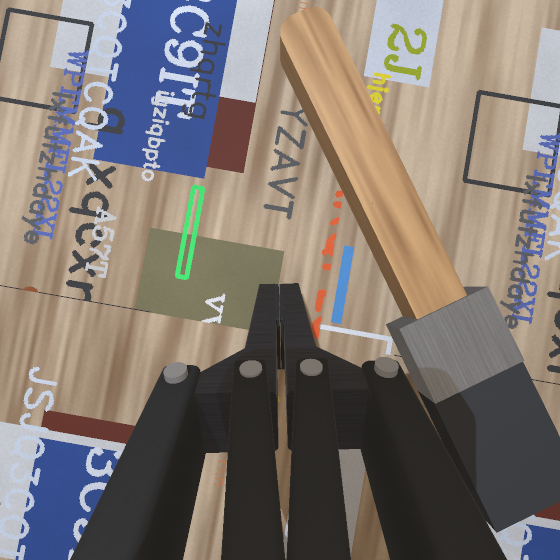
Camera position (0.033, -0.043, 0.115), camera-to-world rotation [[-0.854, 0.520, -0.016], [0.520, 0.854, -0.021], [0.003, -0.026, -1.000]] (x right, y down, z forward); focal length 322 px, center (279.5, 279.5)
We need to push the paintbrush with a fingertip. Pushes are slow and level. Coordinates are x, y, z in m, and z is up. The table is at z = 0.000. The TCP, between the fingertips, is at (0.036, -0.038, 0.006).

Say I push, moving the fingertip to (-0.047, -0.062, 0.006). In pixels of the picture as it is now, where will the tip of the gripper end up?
(448, 120)

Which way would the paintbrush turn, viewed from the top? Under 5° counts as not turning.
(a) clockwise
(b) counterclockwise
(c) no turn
a

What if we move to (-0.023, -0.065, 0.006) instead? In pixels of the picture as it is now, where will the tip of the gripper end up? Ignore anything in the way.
(386, 150)

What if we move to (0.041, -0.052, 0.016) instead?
(242, 279)

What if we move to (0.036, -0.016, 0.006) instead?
(314, 363)

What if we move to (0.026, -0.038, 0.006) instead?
(305, 290)
